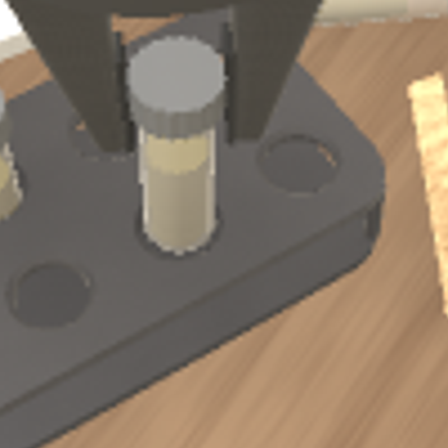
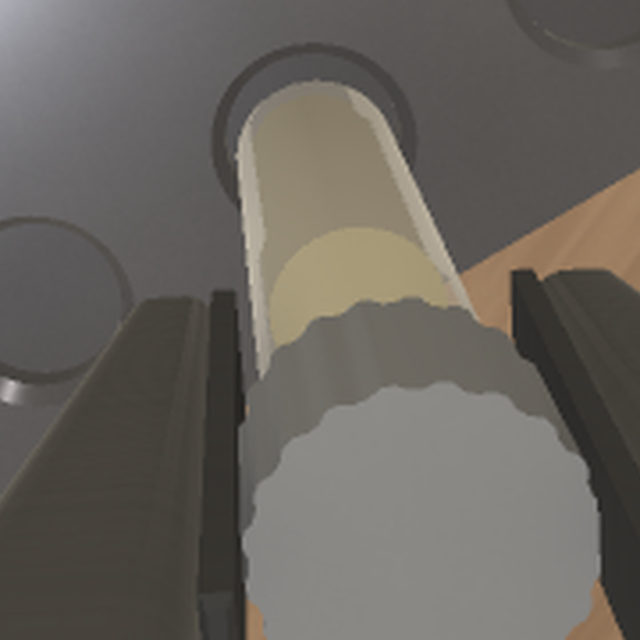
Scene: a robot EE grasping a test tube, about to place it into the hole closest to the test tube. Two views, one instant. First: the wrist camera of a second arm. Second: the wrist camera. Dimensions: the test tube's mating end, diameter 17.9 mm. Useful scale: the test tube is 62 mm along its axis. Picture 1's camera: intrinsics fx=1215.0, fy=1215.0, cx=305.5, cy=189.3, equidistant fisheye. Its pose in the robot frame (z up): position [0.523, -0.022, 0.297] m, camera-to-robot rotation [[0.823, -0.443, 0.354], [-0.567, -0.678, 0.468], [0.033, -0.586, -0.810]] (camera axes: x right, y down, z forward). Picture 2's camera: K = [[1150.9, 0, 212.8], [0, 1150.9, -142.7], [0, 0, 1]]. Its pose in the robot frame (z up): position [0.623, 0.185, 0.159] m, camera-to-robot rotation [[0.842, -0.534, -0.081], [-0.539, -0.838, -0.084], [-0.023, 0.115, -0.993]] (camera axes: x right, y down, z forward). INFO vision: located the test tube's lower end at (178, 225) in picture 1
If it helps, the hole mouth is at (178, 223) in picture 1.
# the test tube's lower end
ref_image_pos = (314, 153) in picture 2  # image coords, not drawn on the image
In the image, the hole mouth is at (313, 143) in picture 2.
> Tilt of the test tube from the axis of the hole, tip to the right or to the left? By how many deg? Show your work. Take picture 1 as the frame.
Tip at (178, 225)
50 mm back along its center line: (176, 107)
If it were straight, that would be at (167, 103)
The difference has a component of 9.0 px to the right
At about 4.34 px/mm, that's 9.0 / 4.34 = 2.1 mm
Its tail end leans asin(2.1 / 50) = 2° that way, so its tip points to the left
=> 2 deg left

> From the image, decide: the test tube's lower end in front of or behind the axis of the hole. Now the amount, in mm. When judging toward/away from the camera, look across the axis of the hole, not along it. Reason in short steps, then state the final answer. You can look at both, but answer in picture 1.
Picture 1: tip at (178, 225), hole at (178, 223)
Picture 2: tip at (314, 153), hole at (313, 143)
Let g be the gap along the axis, d the offset away from picture 1's camera, and s the offset to the right in picture 1
s ≈ 0.0 mm
In picture 1 it looks -0.5 mm out along the axis: 0.57 g + 0.82 d = -0.5
In picture 2 it looks 1.1 mm out along the axis: 0.36 g - 0.93 d + 0.07 s = 1.1
Solving: g = 0.5 mm, d = -1.0 mm
=> 1.0 mm in front

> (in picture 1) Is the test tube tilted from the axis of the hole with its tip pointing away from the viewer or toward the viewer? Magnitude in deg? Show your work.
If it were straight, the test tube would be seen about 34° from end-on
It's seen about 33° from end-on
Its tail end leans 34 - 33 = 1° toward the viewer, so its tip points away from the viewer
=> 1 deg away
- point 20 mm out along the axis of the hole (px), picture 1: (174, 178)
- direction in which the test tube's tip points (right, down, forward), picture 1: [-0.08, 0.57, 0.82]
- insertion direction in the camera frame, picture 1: [-0.03, 0.59, 0.81]
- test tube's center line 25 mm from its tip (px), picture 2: (344, 258)
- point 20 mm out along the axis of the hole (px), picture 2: (326, 217)
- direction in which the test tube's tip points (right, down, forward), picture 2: [-0.02, -0.14, 0.99]
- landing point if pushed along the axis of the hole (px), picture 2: (314, 151)
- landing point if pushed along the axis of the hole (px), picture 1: (178, 226)
